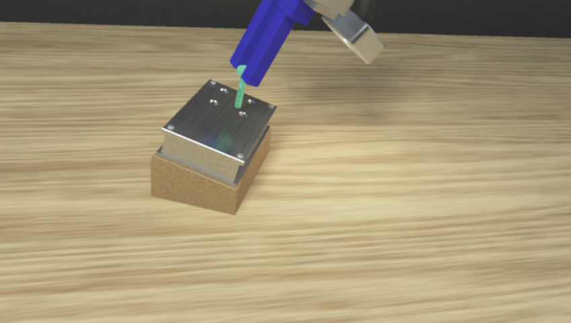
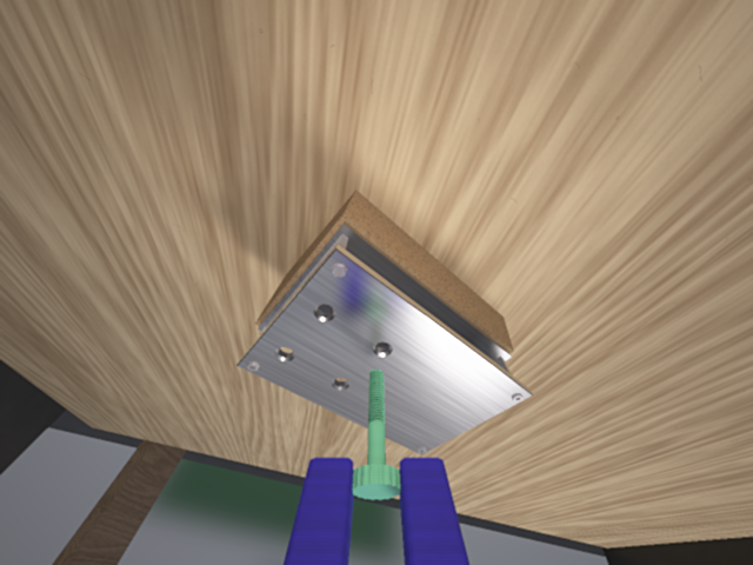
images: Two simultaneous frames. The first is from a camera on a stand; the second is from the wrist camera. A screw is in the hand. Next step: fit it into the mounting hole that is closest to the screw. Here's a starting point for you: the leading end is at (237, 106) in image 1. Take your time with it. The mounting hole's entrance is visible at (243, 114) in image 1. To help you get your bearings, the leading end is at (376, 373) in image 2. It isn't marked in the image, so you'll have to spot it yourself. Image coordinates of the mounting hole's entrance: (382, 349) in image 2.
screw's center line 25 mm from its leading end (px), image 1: (242, 82)
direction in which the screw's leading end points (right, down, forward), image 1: [-0.23, 0.78, 0.58]
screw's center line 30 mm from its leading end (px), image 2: (376, 456)
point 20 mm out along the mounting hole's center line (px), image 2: (383, 391)
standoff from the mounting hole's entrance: 6.9 mm
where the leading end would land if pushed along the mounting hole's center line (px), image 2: (376, 360)
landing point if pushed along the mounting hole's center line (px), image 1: (235, 112)

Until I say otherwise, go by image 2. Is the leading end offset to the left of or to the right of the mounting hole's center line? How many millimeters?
left, 2.6 mm

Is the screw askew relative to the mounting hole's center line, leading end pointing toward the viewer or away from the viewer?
toward

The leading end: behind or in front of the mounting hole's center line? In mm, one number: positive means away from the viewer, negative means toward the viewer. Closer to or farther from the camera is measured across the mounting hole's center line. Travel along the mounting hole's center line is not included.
6.4
